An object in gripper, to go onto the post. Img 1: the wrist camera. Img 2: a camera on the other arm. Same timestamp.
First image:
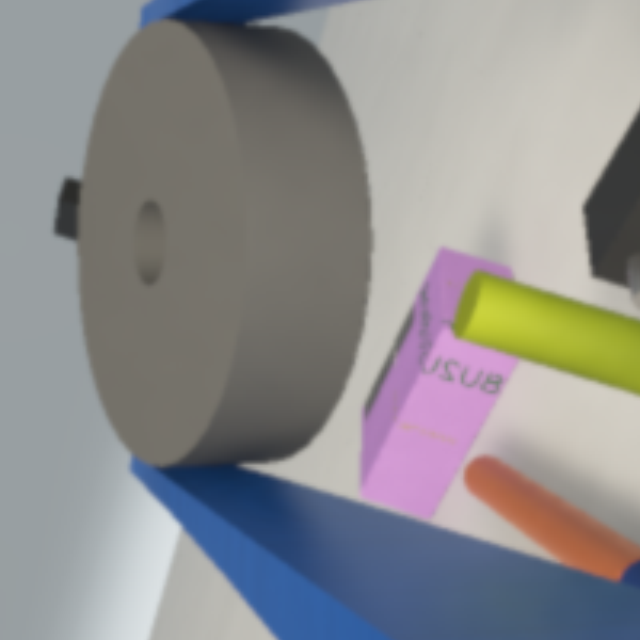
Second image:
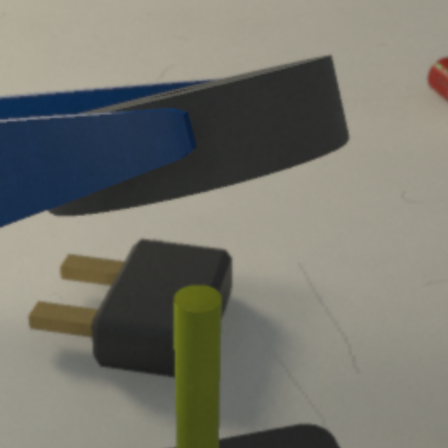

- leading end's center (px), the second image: (199, 174)
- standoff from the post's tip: 20.0 mm
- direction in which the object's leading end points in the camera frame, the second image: [0.23, 0.96, 0.17]
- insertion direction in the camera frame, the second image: [-0.02, 0.85, 0.52]
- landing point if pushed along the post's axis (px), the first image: (465, 308)
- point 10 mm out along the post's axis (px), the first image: (363, 272)
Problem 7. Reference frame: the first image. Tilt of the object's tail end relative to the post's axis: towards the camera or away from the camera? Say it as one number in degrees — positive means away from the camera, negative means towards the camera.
-21
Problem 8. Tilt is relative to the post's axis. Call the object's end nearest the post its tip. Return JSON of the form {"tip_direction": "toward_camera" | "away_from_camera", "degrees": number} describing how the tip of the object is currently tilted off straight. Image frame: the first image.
{"tip_direction": "away_from_camera", "degrees": 21}
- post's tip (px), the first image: (467, 304)
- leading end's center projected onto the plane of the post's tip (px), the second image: (199, 297)
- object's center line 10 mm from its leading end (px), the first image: (162, 242)
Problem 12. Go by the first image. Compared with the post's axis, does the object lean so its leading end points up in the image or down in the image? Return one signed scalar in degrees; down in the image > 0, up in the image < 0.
-15
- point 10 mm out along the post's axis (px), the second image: (198, 239)
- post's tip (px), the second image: (197, 298)
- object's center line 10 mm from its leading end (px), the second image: (181, 101)
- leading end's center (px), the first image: (260, 244)
